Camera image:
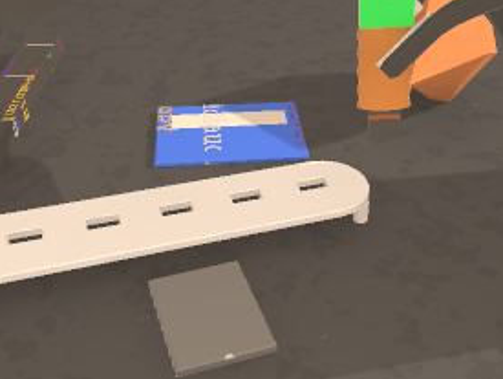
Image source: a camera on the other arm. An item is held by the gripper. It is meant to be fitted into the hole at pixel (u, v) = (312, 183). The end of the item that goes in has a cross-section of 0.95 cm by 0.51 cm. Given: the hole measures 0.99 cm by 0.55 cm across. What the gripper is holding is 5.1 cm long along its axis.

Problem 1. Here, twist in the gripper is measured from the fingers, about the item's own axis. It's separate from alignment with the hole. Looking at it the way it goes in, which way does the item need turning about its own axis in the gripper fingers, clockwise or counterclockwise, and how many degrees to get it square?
20° counterclockwise
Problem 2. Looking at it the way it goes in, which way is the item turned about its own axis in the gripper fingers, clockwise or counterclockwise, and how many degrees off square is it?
20° clockwise
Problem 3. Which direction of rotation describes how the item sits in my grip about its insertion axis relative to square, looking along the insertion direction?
Clockwise
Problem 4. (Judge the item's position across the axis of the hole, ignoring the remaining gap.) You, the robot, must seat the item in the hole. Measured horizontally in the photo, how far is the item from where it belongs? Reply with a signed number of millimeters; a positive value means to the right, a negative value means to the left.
+21.6 mm
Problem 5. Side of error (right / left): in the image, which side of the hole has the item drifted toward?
Right
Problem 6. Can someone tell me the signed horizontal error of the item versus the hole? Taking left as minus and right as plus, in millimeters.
+21.6 mm
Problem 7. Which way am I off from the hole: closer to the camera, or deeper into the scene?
Closer to the camera.
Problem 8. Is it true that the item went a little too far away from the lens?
No
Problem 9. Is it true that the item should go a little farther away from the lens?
Yes
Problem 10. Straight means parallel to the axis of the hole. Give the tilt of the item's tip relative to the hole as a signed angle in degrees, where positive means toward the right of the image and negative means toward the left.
+5°
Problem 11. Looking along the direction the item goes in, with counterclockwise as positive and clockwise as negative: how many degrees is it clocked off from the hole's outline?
-20°
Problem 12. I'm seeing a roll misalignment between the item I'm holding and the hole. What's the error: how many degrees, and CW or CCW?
20° CW
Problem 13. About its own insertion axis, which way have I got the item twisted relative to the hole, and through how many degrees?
Clockwise, through 20 degrees.
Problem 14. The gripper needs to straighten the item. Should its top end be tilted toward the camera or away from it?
toward
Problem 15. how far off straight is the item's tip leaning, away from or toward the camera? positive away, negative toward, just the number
-9°
